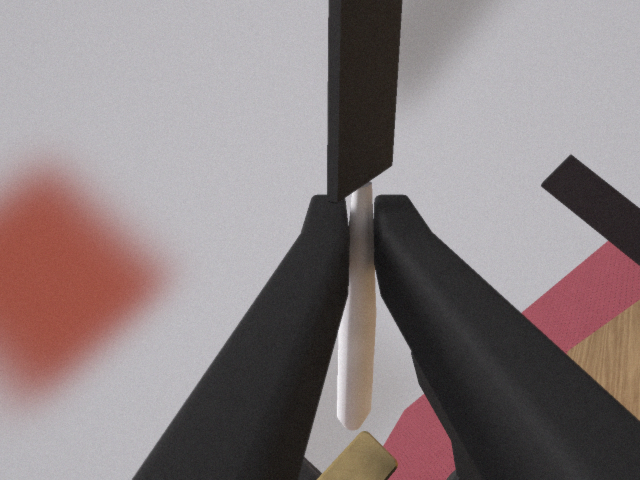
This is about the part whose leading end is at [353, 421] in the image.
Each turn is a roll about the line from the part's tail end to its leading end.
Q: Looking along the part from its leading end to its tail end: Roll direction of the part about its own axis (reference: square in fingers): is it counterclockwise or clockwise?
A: Counterclockwise

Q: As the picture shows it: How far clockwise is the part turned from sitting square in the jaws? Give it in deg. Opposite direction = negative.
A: +28.9

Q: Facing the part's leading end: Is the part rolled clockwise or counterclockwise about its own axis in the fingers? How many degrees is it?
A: Counterclockwise, 28.9°
